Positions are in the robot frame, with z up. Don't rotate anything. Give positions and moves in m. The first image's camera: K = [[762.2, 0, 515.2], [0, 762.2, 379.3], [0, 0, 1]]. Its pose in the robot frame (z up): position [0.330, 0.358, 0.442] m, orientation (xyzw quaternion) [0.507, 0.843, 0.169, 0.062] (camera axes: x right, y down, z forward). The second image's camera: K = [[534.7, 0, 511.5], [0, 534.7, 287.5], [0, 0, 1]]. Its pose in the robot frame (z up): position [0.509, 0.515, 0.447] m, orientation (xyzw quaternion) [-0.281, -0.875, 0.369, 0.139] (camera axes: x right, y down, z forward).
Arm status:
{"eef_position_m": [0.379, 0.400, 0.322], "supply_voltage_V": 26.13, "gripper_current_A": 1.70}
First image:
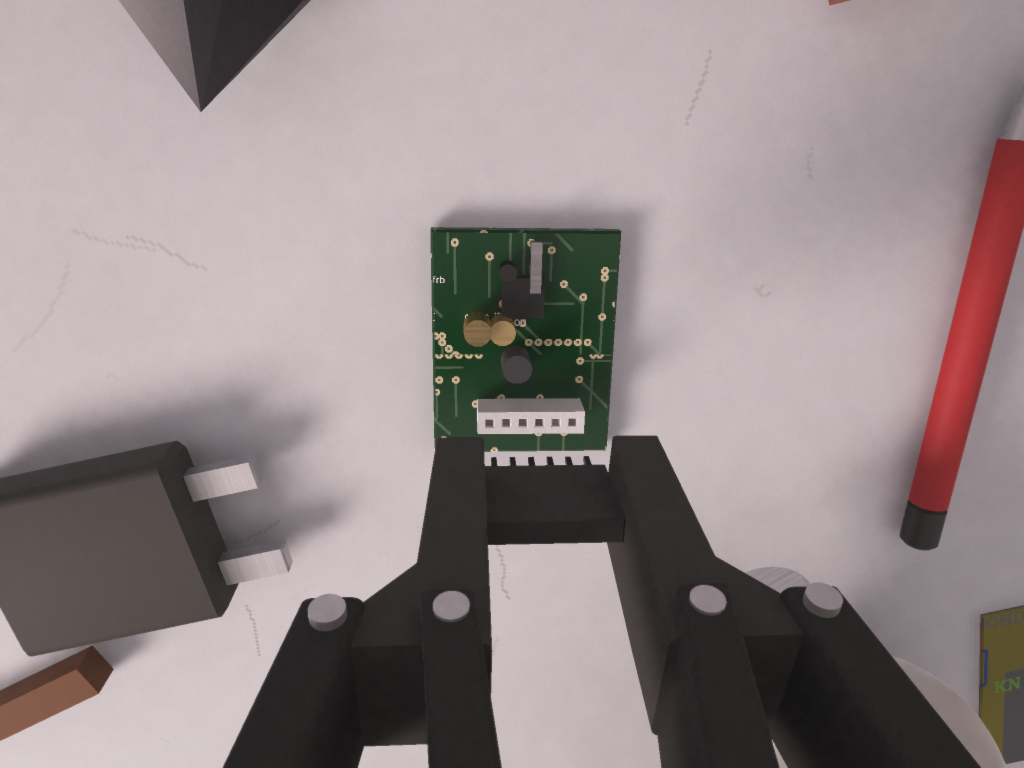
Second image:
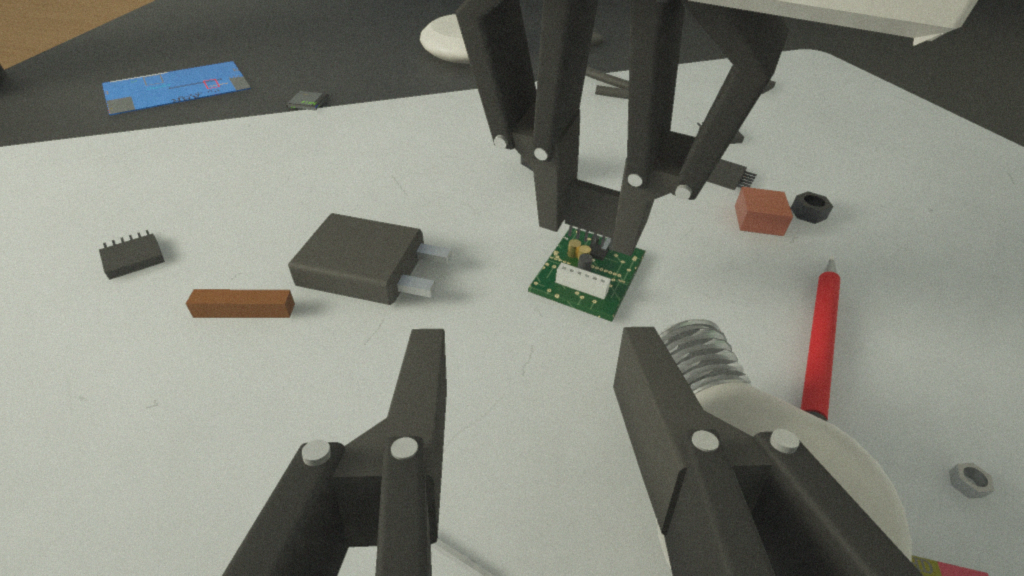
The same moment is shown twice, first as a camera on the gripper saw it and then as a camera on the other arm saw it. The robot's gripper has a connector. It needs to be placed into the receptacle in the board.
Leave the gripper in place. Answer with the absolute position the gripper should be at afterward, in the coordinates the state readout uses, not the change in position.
[0.379, 0.400, 0.322]
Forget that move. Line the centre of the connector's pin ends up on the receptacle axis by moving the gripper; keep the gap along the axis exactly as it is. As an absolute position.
[0.379, 0.400, 0.322]
